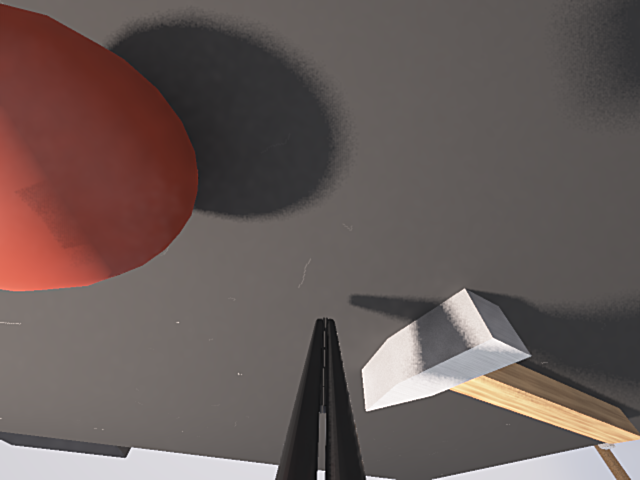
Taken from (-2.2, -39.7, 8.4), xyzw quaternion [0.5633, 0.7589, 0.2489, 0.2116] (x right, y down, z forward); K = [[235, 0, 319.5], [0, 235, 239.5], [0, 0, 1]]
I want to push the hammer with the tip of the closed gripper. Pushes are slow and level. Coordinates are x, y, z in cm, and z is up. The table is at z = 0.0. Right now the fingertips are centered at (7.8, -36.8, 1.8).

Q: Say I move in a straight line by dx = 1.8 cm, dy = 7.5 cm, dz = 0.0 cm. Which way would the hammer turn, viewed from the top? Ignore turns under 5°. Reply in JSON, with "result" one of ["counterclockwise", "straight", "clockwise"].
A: {"result": "straight"}
